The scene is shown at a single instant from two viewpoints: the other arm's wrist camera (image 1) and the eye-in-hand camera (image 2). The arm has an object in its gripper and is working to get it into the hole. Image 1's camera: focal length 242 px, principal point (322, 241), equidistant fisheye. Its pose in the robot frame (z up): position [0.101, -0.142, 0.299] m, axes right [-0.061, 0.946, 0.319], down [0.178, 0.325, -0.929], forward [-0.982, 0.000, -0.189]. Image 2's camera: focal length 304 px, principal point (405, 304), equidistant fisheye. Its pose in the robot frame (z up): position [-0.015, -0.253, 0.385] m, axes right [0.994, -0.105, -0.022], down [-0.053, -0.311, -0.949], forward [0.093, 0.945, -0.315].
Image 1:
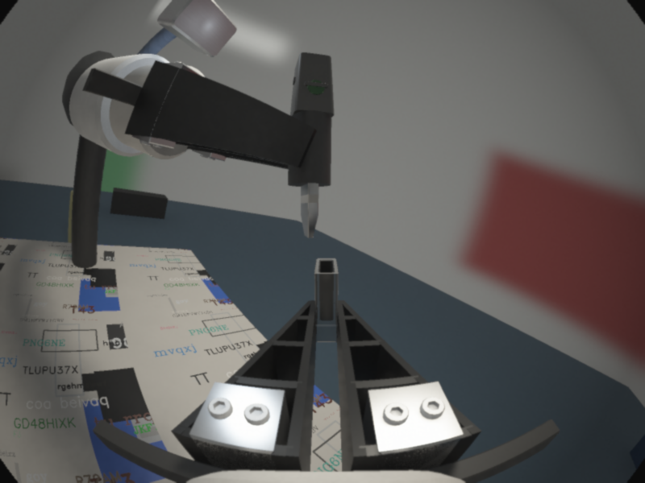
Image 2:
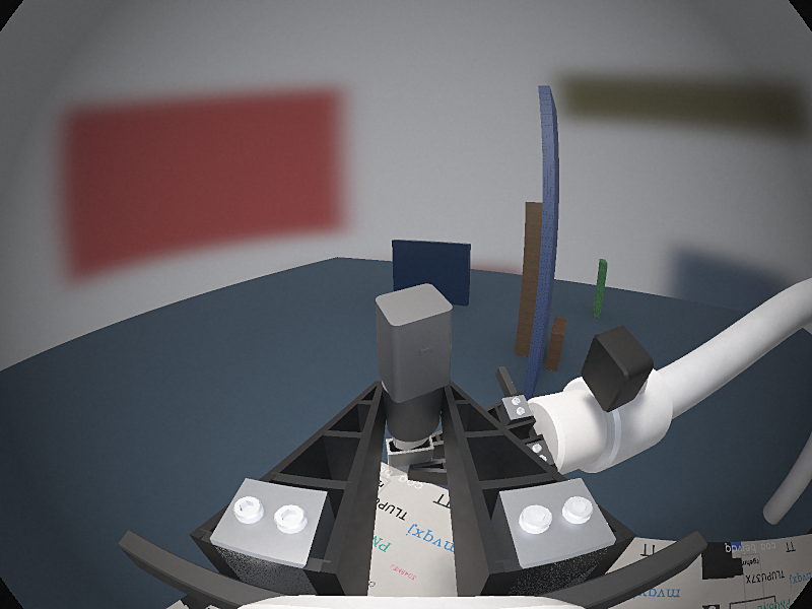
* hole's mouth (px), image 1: (326, 265)
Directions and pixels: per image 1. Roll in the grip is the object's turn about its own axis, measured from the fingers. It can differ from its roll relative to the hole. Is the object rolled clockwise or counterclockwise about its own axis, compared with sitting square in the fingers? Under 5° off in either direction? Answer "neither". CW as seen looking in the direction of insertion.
counterclockwise
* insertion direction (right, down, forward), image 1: [0.01, 0.98, 0.18]
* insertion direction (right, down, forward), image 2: [-0.01, 0.80, 0.61]
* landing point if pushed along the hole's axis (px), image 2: (412, 457)
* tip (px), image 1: (308, 236)
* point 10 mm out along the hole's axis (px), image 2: (410, 435)
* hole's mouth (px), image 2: (409, 444)
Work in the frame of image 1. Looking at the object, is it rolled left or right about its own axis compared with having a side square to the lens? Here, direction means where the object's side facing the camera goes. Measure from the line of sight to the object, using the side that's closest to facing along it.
right
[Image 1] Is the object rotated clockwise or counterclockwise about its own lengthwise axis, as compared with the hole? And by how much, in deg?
counterclockwise, 15°
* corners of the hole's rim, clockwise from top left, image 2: (389, 441), (427, 436), (430, 446), (390, 451)
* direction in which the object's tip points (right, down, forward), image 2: [0.02, 0.81, 0.59]
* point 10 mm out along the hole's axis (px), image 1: (326, 243)
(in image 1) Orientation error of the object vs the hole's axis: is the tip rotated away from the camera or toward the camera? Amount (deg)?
toward, 2°
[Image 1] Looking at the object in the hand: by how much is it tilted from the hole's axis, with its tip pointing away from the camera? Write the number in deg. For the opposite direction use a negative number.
-2
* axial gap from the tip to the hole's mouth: 13.3 mm
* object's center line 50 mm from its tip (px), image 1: (310, 124)
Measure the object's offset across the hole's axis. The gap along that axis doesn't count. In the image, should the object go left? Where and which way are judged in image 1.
No
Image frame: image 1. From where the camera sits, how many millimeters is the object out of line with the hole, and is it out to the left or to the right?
7.8 mm, to the left
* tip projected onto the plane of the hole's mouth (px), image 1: (309, 265)
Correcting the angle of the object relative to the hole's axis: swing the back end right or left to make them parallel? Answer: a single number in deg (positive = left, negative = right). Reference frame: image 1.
1
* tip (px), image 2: (413, 446)
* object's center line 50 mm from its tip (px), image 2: (413, 380)
